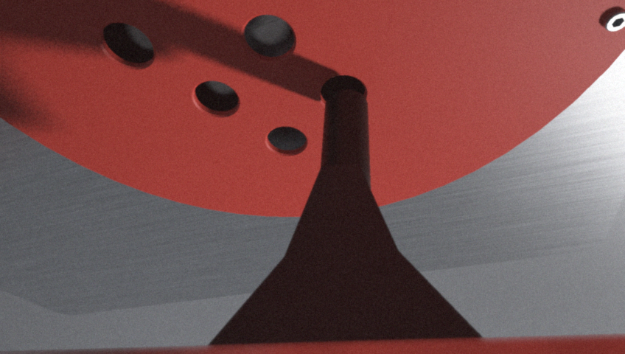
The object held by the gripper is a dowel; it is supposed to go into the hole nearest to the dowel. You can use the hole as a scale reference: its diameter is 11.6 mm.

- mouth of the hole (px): (342, 94)
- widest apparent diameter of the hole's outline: 45 px
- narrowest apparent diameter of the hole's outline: 35 px
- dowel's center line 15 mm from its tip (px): (345, 150)
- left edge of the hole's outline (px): (320, 96)
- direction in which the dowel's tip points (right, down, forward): [0.07, -0.76, 0.64]
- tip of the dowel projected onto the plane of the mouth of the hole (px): (345, 94)
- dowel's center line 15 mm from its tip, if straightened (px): (348, 151)
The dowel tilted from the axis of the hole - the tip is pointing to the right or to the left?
right
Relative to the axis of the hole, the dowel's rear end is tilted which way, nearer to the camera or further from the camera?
nearer
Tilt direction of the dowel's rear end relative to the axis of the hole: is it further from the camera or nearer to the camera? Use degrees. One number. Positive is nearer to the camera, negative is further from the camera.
+2
